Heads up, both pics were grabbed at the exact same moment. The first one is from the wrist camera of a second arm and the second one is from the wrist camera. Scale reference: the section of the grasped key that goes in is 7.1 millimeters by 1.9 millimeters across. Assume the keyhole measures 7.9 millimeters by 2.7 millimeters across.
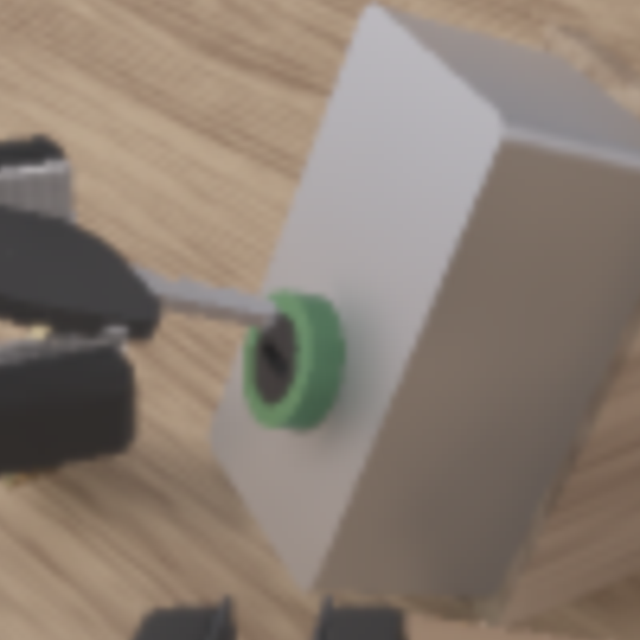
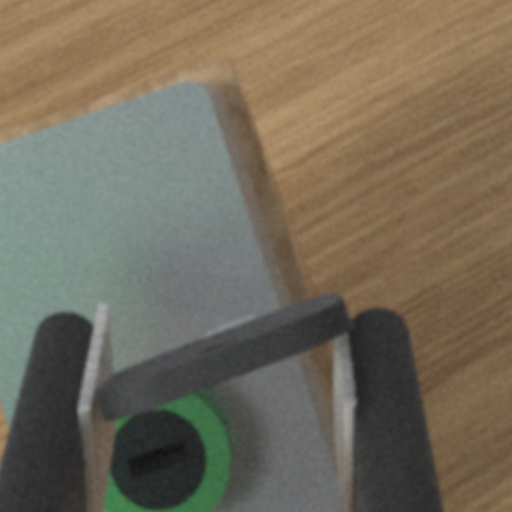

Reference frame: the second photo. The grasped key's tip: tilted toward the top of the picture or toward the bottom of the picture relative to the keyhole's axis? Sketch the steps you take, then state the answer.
Tip at (229, 330)
30 mm back along its center line: (226, 350)
If it were straight, that would be at (213, 378)
The difference has a component of 27.5 px toward the top of the picture
At about 9.82 px/mm, that's 27.5 / 9.82 = 2.8 mm
Its back end leans asin(2.8 / 30) = 5° that way, so its tip points toward the bottom of the picture
Answer: Down

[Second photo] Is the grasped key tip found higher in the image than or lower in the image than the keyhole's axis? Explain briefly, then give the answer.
Tip at (229, 330), keyhole at (157, 459)
Gap along the axis ≈ 12.4 mm
Pushed straight in, it lands at (234, 314)
Its miss has a component of 145.5 px toward the top of the picture
Scale that way ≈ 7.69 px/mm
Offset = 145.5 / 7.69 = 18.9 mm
Answer: Higher

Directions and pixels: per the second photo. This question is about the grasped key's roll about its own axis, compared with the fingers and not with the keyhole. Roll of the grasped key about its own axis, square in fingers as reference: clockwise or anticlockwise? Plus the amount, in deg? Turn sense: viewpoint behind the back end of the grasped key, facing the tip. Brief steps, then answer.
Across its tip, its midline runs from (221, 333) to (237, 327)
Square in the fingers, that would run from (221, 330) to (238, 330)
So it's rolled about 19° anticlockwise
Answer: Anticlockwise, 19°
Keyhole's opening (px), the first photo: (275, 358)
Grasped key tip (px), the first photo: (273, 312)
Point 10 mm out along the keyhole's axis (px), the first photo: (210, 350)
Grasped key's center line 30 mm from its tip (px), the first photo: (55, 270)
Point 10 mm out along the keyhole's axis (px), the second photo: (149, 480)
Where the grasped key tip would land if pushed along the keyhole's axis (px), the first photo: (358, 324)

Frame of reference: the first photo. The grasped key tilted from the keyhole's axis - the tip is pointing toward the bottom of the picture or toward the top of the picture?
Down

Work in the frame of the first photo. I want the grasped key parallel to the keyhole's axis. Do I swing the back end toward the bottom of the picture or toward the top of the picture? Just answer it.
Down
